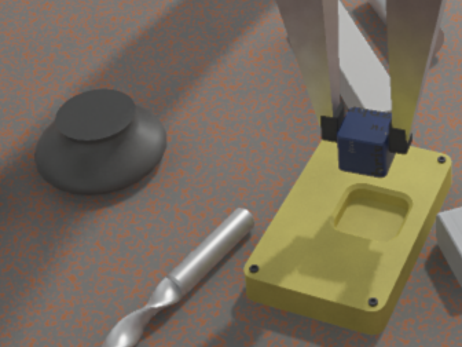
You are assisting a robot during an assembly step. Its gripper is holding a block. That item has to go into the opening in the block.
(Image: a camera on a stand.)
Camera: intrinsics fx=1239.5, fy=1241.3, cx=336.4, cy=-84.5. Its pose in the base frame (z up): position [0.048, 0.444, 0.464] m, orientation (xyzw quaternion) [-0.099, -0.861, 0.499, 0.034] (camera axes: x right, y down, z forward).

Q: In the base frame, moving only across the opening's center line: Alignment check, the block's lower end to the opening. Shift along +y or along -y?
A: +y
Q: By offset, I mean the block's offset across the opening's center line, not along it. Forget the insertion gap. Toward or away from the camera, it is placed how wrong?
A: Too far away from the camera
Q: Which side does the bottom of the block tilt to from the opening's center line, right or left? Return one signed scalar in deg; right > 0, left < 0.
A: 0
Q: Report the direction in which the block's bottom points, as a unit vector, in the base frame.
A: [0.00, 0.00, -1.00]
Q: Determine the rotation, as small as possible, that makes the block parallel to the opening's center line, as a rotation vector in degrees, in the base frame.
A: [0, 0, 0]
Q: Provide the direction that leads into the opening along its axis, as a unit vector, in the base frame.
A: [0.00, 0.00, -1.00]
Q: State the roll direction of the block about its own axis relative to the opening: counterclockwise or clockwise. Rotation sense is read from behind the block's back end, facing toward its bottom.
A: Counterclockwise
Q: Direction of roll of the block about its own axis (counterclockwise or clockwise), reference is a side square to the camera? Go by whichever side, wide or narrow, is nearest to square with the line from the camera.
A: Clockwise
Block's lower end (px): (368, 159)
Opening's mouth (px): (371, 211)
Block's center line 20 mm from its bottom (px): (367, 128)
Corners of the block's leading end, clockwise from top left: (352, 140), (397, 148), (384, 179), (338, 170)
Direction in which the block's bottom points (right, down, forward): [0.04, 0.86, 0.50]
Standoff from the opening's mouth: 29.3 mm
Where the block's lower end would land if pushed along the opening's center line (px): (369, 203)
